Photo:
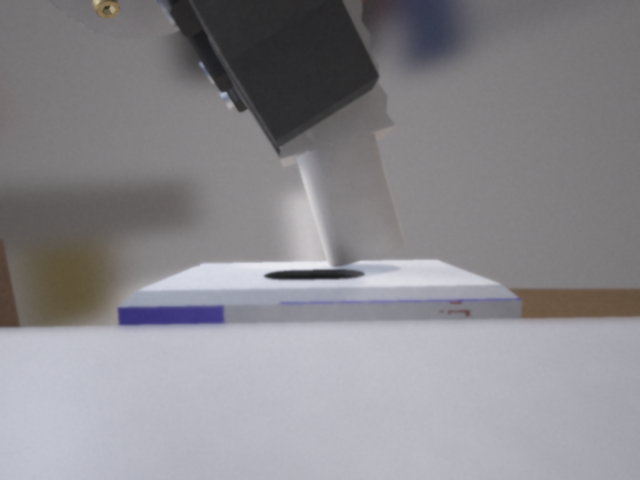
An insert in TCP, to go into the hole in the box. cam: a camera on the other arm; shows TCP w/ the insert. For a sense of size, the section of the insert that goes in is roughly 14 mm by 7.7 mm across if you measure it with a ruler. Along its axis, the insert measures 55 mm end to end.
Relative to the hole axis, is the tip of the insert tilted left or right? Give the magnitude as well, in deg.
right, 16°

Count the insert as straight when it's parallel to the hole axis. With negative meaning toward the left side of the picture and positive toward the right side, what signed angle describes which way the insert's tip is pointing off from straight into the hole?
+16°

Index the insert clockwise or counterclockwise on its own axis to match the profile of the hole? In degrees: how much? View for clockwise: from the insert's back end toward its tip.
clockwise, 3°

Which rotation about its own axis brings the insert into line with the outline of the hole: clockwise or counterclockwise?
clockwise

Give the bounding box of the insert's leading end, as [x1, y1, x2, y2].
[330, 244, 403, 267]

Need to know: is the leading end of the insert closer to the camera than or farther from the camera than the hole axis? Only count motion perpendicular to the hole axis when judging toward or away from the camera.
farther

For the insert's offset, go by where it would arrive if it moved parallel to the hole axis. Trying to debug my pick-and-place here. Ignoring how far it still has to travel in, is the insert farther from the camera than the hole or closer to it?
Farther

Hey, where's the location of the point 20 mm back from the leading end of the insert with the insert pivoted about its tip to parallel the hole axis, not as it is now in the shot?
(366, 139)

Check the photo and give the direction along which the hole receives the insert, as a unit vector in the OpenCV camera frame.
[0.02, 1.00, 0.07]

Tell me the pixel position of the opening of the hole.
(314, 274)

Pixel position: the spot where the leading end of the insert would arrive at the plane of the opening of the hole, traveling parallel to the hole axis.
(366, 266)

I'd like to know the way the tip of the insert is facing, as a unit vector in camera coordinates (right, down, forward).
[0.29, 0.96, 0.07]

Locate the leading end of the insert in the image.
(366, 255)

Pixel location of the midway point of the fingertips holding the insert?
(323, 127)

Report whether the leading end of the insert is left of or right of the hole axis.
right

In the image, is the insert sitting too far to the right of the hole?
Yes

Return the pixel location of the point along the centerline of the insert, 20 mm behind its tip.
(334, 144)

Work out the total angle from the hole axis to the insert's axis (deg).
16°
